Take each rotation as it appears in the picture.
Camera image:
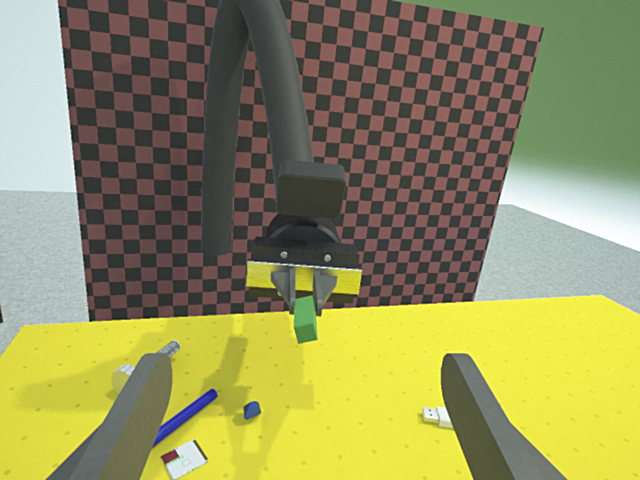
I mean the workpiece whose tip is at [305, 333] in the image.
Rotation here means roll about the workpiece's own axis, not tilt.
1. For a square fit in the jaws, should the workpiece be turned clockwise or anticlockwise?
clockwise

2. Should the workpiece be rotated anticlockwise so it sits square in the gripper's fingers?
no
